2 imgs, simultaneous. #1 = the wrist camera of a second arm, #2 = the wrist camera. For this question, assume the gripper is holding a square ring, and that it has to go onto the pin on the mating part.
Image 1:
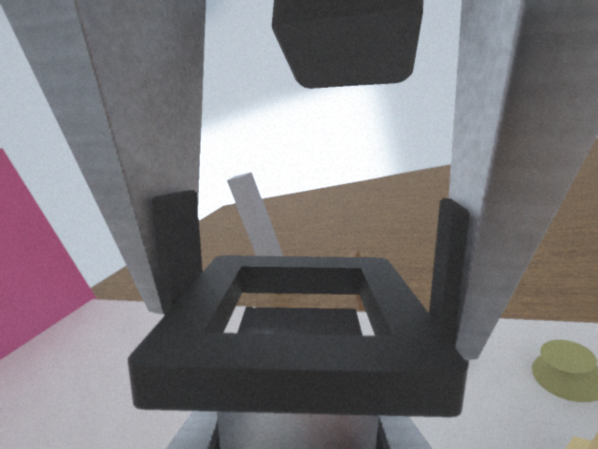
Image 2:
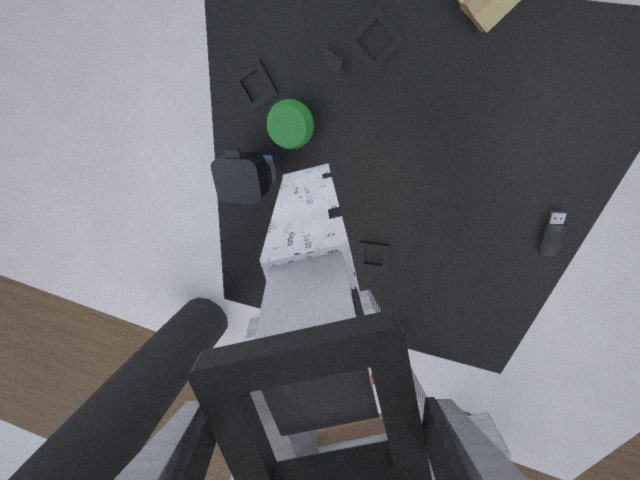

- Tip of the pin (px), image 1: [299, 344]
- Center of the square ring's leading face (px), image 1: [299, 325]
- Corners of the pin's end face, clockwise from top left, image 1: [245, 306], [355, 308], [380, 402], [215, 398]
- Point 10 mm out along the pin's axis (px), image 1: [299, 292]
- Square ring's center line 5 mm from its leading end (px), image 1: [299, 296]
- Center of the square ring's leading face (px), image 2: [318, 407]
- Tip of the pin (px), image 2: [317, 391]
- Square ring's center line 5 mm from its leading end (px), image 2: [318, 429]
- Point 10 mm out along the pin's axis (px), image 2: [319, 437]
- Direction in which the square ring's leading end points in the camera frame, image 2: [-0.01, -0.33, 0.95]
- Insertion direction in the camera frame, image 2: [-0.03, -0.41, 0.91]
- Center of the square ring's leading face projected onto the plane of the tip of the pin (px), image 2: [317, 391]
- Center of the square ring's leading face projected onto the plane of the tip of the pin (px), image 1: [299, 344]
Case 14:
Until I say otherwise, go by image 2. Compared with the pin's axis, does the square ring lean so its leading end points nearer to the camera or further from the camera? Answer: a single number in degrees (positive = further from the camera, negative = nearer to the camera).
5.3
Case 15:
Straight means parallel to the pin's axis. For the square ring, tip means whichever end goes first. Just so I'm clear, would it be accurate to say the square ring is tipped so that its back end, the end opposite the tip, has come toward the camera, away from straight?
Yes
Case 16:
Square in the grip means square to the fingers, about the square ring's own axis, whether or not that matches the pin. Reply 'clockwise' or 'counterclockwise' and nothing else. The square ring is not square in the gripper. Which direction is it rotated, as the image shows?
counterclockwise
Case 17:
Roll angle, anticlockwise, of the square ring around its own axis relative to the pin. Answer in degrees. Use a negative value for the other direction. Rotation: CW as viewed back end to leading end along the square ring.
0.0
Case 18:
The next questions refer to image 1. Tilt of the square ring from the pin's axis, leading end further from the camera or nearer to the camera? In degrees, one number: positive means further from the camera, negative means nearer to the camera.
-5.3
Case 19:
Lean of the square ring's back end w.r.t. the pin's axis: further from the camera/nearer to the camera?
Further
